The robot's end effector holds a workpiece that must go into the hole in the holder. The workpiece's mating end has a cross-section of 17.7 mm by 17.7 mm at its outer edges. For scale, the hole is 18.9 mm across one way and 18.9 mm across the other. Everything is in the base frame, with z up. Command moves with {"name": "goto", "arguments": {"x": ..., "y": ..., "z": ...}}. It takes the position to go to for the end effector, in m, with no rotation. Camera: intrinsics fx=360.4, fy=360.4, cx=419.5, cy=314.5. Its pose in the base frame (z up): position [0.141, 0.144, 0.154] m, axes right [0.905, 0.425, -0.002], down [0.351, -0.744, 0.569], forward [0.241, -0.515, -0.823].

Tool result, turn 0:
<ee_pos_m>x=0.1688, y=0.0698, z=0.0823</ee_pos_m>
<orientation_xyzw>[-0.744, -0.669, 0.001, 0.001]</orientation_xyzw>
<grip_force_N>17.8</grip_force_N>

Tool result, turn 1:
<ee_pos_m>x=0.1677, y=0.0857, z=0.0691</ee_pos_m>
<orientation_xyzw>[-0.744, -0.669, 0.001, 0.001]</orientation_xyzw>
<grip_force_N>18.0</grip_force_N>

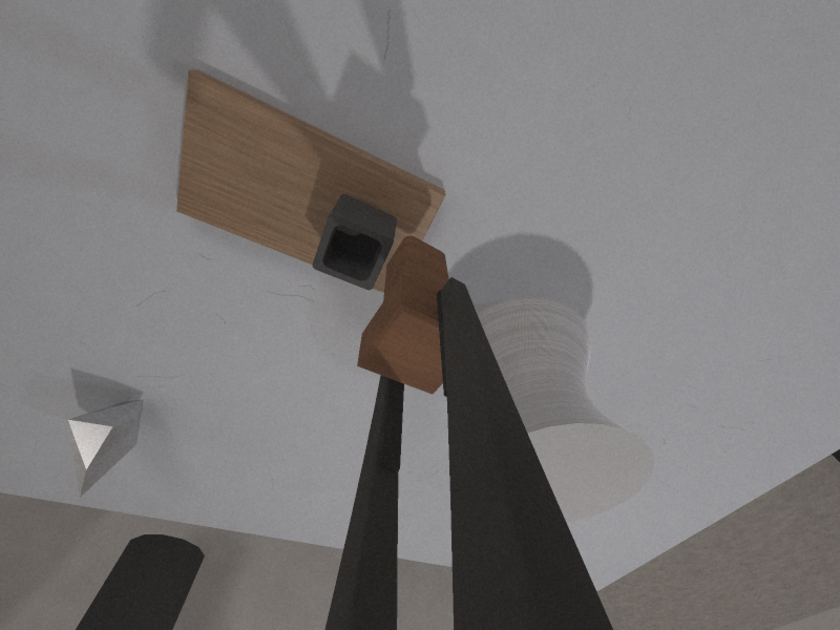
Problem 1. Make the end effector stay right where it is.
{"name": "goto", "arguments": {"x": 0.1677, "y": 0.0857, "z": 0.0691}}

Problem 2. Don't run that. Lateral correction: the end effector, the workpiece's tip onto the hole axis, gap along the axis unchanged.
{"name": "goto", "arguments": {"x": 0.1450, "y": 0.0777, "z": 0.0691}}

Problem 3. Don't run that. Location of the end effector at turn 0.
x=0.1688, y=0.0698, z=0.0823
